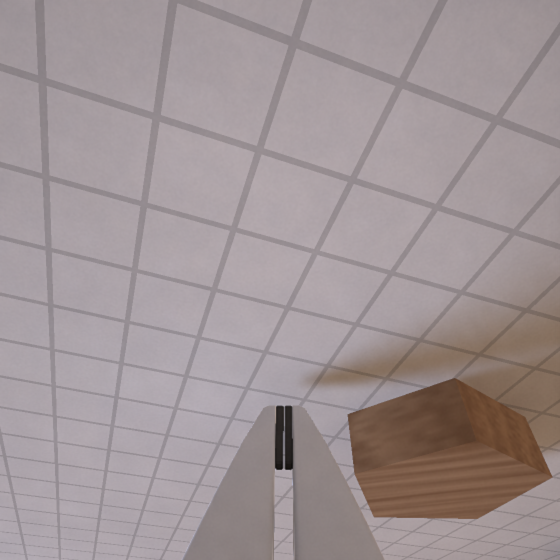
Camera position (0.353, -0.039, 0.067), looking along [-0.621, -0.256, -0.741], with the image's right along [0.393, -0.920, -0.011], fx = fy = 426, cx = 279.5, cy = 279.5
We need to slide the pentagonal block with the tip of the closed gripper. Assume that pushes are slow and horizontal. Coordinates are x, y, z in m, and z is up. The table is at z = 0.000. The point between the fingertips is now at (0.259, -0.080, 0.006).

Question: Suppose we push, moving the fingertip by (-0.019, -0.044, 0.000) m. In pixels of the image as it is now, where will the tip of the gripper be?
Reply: (384, 467)

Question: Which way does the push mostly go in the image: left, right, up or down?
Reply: right

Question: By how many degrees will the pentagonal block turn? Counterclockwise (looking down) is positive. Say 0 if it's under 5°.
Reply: 42
